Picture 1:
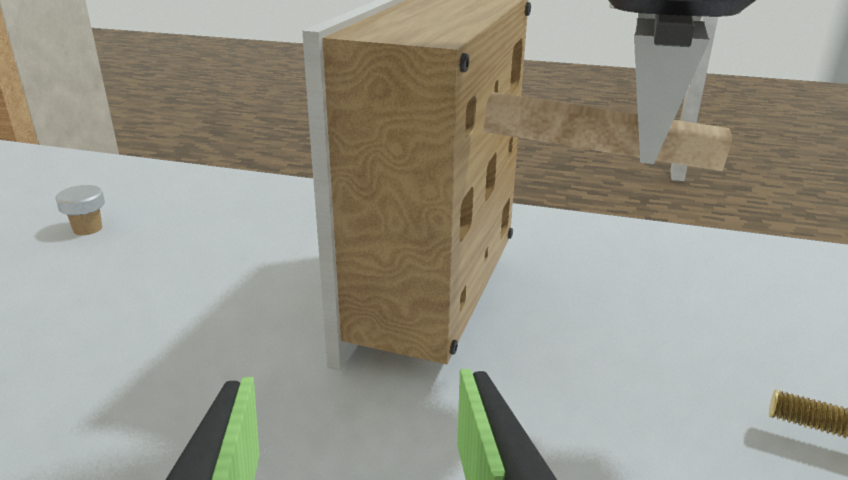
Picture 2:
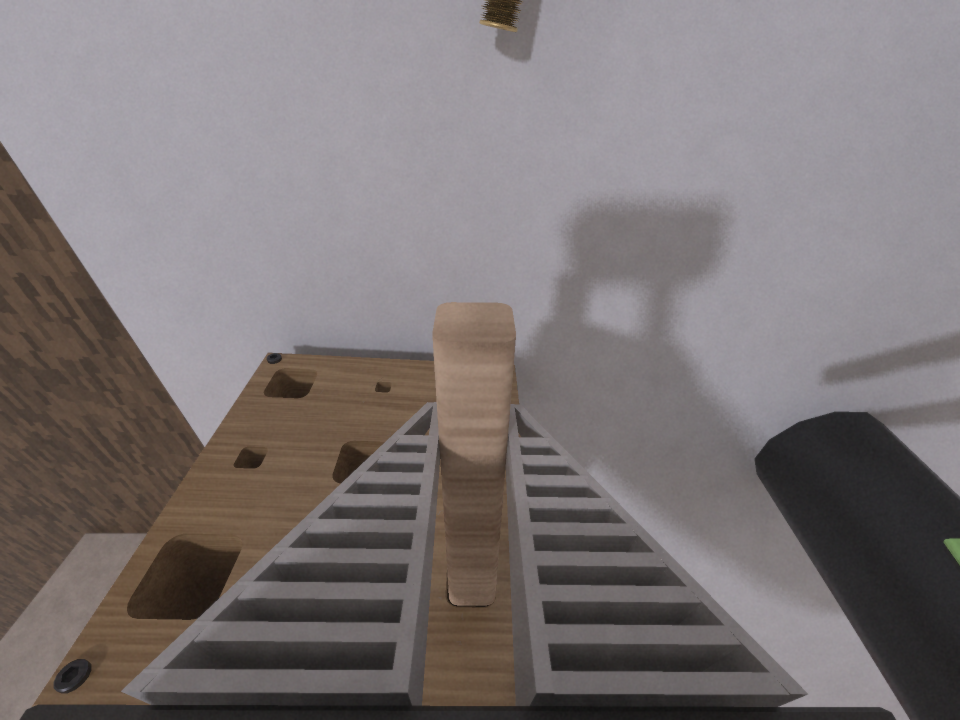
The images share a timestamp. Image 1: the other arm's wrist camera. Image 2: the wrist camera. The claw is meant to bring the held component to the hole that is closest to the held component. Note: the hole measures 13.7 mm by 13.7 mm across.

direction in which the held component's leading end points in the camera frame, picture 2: [-0.02, 0.82, 0.58]
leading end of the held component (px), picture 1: (488, 111)
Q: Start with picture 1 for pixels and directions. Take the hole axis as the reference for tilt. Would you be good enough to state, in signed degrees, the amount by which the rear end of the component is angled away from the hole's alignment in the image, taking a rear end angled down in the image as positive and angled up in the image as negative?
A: +2.6°
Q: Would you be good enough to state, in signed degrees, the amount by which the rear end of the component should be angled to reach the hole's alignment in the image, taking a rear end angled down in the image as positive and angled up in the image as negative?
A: -2.6°
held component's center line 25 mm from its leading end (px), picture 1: (555, 122)
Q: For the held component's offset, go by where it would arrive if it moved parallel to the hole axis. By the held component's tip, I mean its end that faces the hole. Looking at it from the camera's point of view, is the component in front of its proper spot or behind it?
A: front
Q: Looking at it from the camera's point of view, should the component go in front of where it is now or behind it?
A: behind
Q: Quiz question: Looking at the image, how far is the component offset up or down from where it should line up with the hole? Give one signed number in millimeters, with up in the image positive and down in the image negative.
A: +3 mm
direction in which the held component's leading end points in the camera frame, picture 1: [-0.96, -0.19, 0.20]
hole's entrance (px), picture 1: (470, 117)
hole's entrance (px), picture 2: (470, 580)
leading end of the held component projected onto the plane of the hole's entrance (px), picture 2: (470, 590)
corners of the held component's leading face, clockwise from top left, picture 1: (493, 90), (489, 122), (482, 133), (486, 100)
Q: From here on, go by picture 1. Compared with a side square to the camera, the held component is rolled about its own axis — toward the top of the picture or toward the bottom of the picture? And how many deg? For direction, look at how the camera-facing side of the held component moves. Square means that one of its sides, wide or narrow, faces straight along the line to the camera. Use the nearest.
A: 18.6° down
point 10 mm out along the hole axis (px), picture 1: (496, 120)
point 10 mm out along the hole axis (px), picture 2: (472, 565)
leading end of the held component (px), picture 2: (472, 580)
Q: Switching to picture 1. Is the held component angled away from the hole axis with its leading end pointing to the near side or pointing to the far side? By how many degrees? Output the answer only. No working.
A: 4.1° to the near side
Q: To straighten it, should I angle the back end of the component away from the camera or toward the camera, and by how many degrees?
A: Toward the camera, 4.1 degrees
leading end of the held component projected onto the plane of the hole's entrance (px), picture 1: (471, 109)
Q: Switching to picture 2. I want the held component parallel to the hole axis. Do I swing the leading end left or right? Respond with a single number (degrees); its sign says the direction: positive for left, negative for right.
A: 3.5
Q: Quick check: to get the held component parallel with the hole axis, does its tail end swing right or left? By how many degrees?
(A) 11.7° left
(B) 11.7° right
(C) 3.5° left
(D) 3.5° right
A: D
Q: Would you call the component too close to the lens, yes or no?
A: Yes
